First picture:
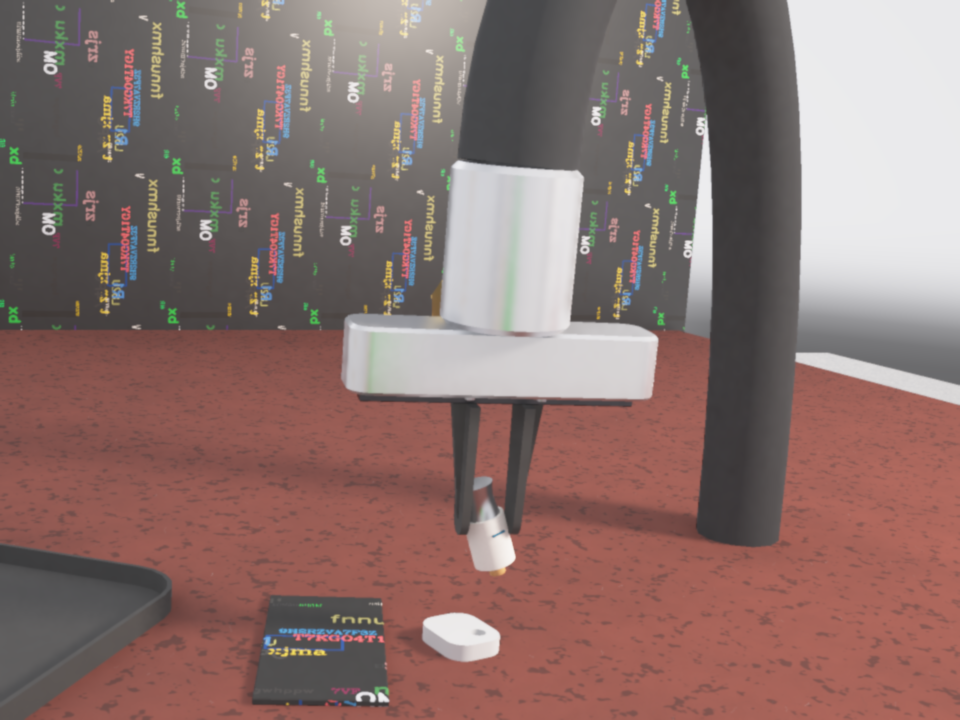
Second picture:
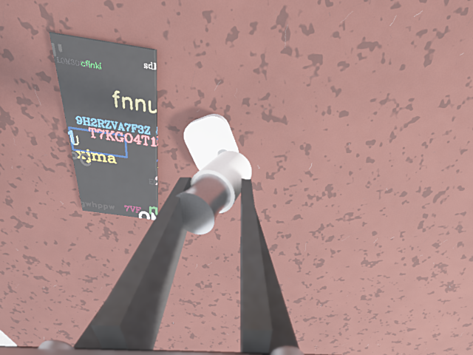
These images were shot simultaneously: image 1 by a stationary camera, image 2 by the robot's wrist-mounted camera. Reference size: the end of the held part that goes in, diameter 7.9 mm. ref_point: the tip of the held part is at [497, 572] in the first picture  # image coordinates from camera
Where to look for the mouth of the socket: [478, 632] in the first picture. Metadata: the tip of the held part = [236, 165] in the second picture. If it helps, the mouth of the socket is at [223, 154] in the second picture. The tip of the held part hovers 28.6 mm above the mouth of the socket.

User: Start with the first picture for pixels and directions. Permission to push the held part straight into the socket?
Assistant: No. Swing the held part's tail end 17° to the right and 5° away from the viewer, pivoting on its leading end. Shift the held part 7.3 mm to the left and 7.1 mm toward the viewer. Then push it straight in.
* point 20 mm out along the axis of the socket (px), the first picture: [481, 593]
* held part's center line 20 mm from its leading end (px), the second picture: [221, 181]
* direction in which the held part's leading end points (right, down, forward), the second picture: [0.33, -0.41, 0.85]
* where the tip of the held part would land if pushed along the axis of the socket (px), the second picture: [236, 148]
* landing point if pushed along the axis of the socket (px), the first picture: [493, 627]
